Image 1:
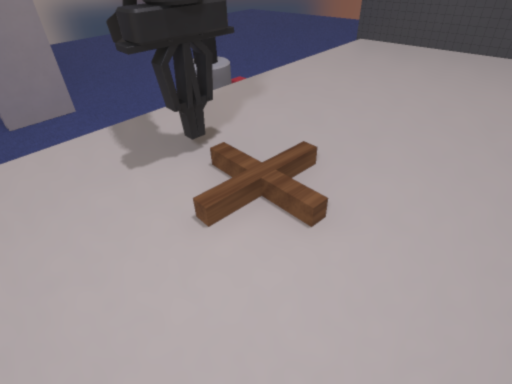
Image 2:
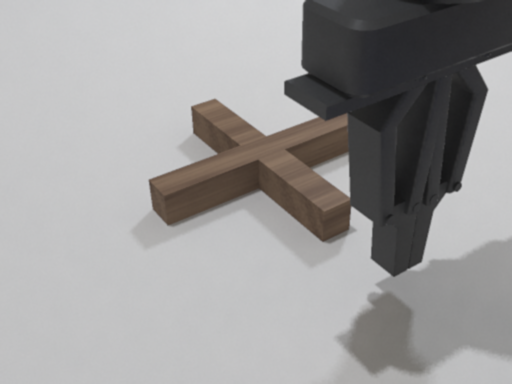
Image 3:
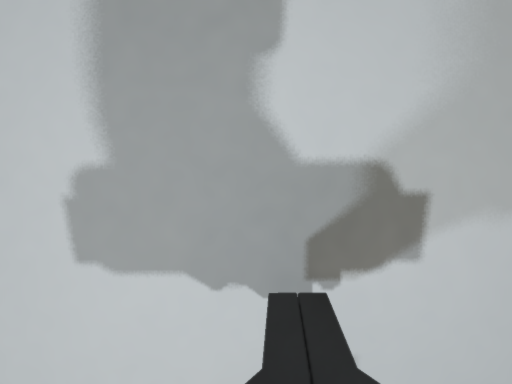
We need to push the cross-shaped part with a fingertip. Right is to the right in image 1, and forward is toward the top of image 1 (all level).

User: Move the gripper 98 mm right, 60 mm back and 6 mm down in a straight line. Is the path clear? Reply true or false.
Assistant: false
